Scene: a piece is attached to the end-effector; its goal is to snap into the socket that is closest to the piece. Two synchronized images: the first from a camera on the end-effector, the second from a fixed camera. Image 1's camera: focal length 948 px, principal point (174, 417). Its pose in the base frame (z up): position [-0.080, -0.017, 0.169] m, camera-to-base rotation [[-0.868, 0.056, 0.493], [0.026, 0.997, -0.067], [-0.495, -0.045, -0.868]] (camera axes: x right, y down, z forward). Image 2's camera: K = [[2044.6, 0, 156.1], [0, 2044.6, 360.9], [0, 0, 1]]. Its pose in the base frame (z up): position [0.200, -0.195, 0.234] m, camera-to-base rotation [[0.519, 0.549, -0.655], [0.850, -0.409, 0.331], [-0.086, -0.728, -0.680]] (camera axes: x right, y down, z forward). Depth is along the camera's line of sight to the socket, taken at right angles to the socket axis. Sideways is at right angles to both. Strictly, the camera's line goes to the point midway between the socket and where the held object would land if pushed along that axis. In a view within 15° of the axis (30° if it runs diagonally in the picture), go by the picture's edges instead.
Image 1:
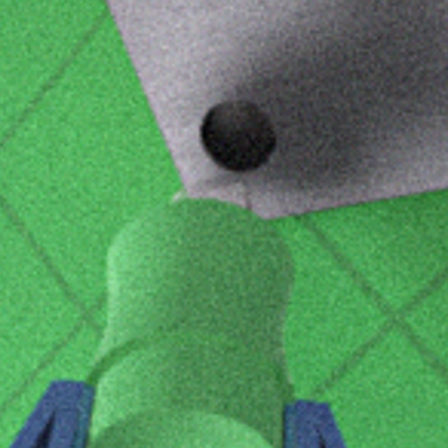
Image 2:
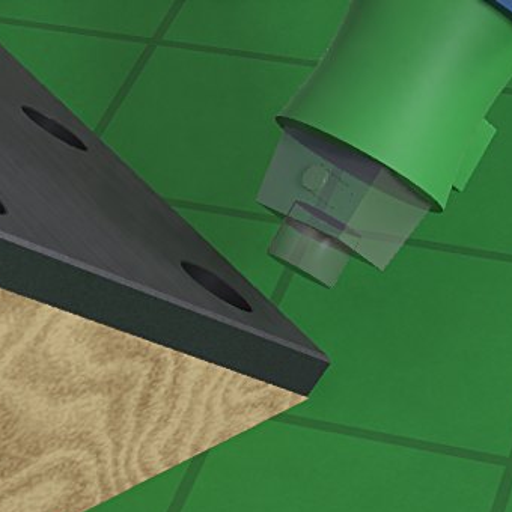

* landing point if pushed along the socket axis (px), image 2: (266, 317)
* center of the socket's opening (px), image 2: (217, 286)
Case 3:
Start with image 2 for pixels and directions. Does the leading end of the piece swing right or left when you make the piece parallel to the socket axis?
left
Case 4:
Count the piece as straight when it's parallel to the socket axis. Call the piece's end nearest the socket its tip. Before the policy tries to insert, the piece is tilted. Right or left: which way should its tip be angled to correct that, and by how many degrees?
Left, 5 degrees
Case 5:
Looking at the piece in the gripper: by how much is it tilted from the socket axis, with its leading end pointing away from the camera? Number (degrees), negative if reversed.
-14
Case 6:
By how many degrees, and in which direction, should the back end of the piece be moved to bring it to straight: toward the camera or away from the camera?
14°, toward the camera
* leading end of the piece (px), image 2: (298, 271)
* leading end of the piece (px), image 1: (206, 207)
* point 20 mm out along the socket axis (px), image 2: (288, 181)
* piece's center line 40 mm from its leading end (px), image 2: (424, 49)
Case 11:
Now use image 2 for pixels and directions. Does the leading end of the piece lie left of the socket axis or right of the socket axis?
right
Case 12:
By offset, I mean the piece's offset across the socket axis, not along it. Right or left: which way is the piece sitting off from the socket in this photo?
right
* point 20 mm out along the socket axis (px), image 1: (201, 198)
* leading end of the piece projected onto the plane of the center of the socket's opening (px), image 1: (221, 181)
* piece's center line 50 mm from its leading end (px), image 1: (187, 417)
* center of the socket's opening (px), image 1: (237, 138)
